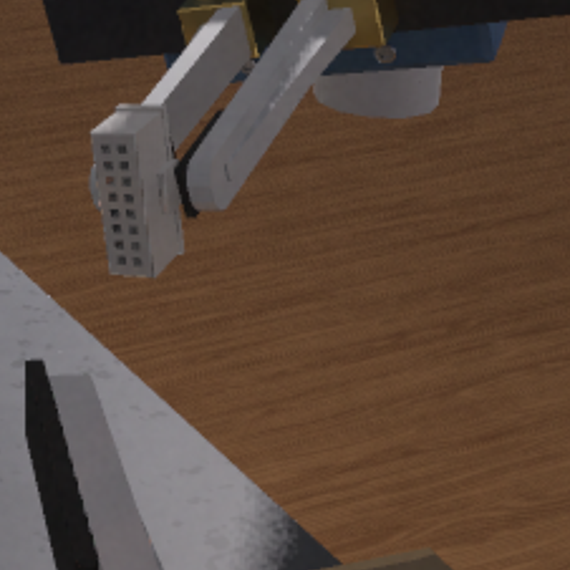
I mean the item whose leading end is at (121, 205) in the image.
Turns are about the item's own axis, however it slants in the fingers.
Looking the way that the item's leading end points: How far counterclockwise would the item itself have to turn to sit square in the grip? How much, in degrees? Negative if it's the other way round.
-4

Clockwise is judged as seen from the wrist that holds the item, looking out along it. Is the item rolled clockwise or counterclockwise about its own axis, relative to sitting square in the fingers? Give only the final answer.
counterclockwise
